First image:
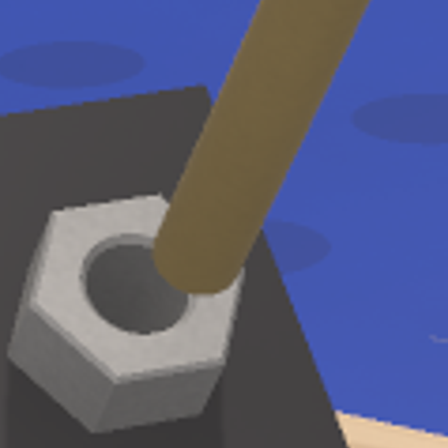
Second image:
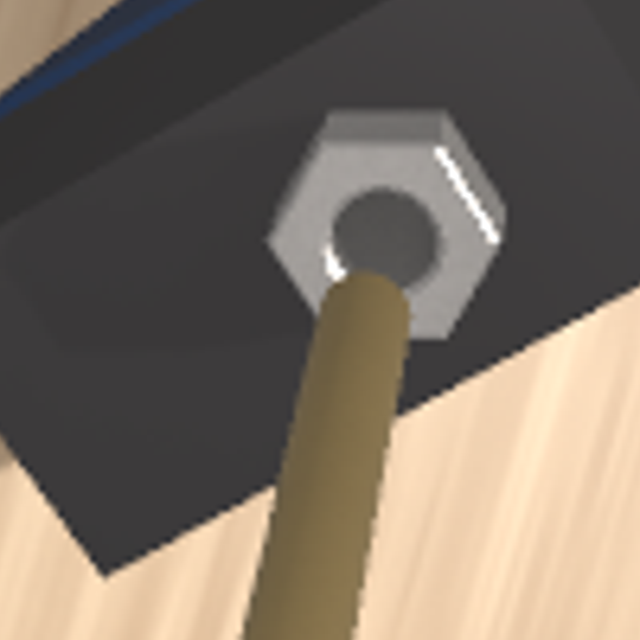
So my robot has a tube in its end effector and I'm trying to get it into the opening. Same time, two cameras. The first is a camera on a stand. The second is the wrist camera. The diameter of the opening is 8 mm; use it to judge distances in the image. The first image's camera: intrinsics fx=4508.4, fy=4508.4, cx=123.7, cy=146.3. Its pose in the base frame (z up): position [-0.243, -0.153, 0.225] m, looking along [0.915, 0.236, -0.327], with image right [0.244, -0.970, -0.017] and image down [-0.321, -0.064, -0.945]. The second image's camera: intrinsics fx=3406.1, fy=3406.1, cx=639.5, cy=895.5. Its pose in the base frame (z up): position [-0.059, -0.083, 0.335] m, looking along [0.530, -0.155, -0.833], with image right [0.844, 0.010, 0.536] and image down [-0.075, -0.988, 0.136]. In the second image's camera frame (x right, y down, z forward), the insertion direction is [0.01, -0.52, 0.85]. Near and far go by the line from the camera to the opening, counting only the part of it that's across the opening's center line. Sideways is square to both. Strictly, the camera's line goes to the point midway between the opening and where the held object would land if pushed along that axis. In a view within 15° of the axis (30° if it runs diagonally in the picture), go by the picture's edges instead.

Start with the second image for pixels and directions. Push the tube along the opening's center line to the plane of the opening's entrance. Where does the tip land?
(372, 281)

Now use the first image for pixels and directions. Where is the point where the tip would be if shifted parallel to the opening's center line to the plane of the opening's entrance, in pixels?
(173, 305)

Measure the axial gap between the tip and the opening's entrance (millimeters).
7.0 mm

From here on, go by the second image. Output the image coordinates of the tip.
(365, 315)

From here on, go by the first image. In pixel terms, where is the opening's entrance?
(139, 284)

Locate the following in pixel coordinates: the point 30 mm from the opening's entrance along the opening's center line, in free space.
(239, 59)

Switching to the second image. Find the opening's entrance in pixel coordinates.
(383, 244)

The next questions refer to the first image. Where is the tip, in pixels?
(196, 256)

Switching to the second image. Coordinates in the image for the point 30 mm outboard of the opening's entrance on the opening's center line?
(350, 401)

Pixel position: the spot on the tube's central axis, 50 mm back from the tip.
(301, 618)

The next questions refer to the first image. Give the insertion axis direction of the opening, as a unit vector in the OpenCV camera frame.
[-0.23, 0.55, 0.80]

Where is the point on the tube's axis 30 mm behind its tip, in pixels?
(303, 24)

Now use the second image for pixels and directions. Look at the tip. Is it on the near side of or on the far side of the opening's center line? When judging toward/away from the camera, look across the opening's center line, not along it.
Far side

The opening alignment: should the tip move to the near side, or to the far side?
Near side
